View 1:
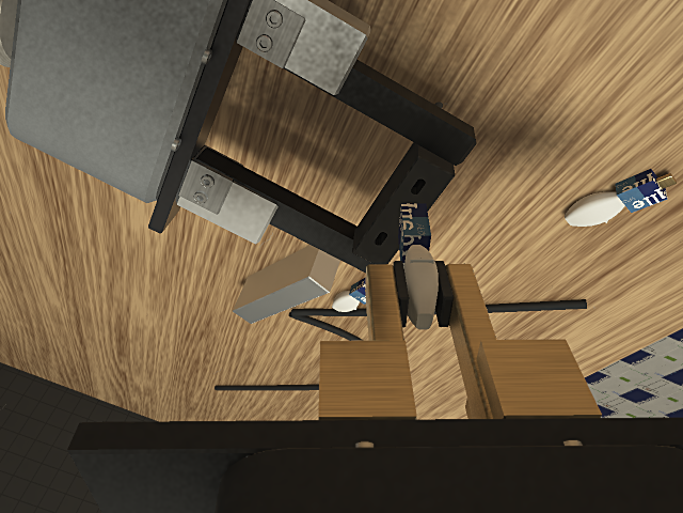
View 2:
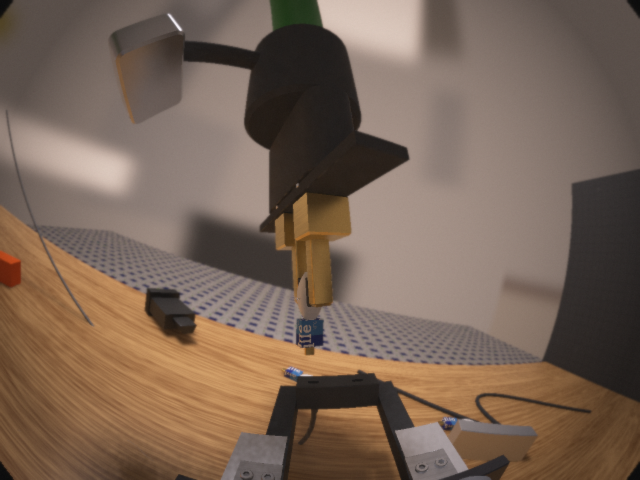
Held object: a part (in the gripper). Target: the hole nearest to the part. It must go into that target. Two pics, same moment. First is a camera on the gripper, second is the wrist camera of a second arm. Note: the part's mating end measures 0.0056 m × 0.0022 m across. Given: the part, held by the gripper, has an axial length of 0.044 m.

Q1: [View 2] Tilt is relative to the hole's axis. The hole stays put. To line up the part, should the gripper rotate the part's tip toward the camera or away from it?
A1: Rotate the tip 5.6° away from the camera.

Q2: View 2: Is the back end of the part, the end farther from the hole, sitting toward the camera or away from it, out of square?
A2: Away from it

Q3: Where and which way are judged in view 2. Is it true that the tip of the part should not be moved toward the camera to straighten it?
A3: Yes

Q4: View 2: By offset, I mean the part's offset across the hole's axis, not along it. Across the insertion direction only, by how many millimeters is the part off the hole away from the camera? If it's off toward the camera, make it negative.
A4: -3.9 mm

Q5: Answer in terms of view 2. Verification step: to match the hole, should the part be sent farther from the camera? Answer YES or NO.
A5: YES

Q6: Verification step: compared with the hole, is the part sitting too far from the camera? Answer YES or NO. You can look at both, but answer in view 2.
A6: NO

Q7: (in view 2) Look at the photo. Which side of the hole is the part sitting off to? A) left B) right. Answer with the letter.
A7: A

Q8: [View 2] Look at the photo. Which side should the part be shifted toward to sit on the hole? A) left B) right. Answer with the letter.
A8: B

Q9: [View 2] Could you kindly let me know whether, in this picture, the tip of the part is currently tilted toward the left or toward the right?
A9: The tip is tilted toward the left.

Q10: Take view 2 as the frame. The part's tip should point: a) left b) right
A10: b
